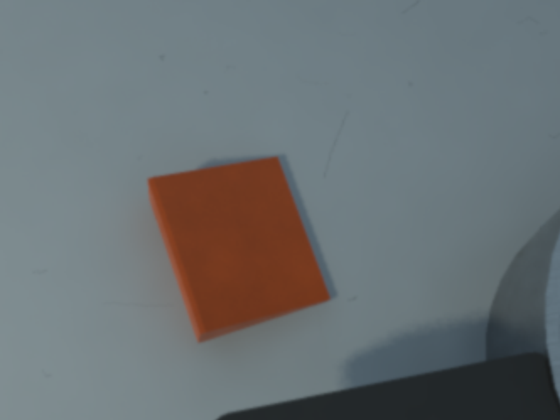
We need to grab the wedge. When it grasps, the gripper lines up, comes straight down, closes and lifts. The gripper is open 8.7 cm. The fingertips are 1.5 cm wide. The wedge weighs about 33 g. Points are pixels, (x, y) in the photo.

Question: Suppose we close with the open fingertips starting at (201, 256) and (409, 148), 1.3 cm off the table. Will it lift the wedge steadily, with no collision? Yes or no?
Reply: No
